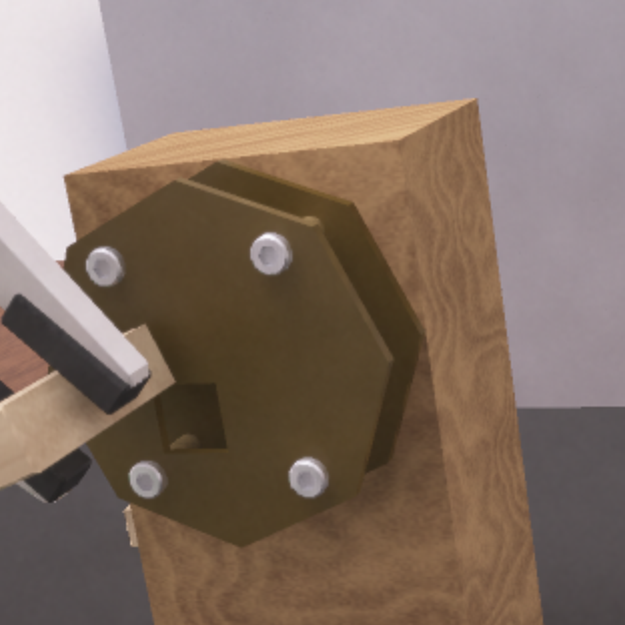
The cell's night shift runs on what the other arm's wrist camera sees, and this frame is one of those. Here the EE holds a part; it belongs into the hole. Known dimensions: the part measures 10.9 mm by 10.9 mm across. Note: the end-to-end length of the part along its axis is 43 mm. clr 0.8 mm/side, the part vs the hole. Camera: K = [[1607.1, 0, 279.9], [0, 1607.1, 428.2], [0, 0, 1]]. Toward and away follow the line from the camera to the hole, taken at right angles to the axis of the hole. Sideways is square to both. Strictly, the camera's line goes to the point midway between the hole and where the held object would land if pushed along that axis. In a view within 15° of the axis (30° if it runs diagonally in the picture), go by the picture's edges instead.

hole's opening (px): (189, 419)
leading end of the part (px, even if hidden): (137, 363)
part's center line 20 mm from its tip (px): (75, 401)
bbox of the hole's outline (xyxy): [150, 382, 228, 453]
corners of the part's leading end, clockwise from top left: (101, 347), (145, 326), (173, 379), (128, 400)
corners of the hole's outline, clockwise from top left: (150, 385), (215, 382), (228, 452), (164, 453)
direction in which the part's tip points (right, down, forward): [0.41, -0.33, 0.85]
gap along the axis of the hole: 4 mm
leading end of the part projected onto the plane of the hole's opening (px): (147, 357)
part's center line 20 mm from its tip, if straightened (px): (76, 401)

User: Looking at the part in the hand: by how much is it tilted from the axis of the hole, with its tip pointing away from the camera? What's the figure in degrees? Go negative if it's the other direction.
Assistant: 0

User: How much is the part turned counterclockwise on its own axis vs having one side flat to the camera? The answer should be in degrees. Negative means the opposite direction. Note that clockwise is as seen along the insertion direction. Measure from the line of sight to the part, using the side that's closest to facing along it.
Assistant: -5

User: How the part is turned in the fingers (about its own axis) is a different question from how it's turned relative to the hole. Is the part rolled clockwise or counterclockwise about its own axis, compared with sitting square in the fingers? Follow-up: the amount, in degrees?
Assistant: 26° clockwise

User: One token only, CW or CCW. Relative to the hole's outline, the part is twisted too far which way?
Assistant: CCW

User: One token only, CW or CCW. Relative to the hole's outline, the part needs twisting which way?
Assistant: CW
